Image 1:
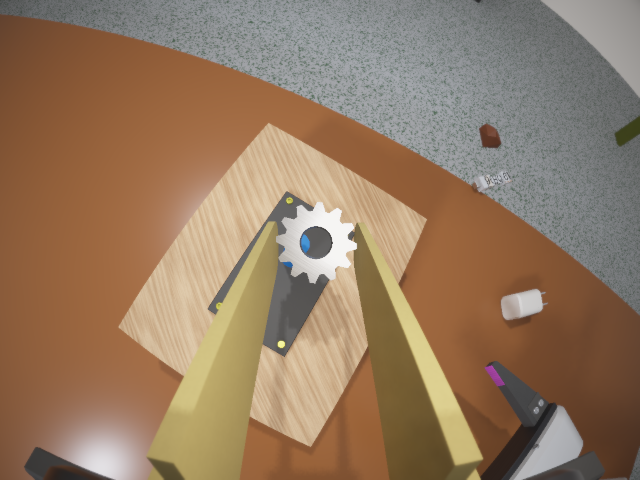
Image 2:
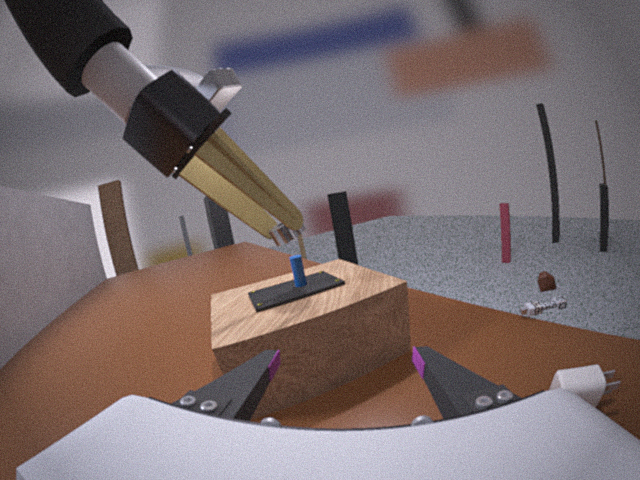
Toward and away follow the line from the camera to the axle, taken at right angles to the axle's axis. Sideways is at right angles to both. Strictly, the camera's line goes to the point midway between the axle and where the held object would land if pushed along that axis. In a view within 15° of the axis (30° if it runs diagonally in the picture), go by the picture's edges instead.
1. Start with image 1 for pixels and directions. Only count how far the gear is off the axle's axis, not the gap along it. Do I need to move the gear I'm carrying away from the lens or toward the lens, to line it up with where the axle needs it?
I need to move it away from the lens.

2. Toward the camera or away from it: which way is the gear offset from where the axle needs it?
Toward

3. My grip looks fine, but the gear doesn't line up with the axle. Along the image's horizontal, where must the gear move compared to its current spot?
To the left of it.

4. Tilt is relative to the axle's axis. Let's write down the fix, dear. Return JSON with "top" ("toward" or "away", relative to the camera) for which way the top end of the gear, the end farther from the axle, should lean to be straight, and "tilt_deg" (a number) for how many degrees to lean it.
{"top": "away", "tilt_deg": 20}

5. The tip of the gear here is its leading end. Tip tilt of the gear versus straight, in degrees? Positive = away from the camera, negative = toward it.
+20°

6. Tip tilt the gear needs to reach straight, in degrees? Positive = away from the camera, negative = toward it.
-20°
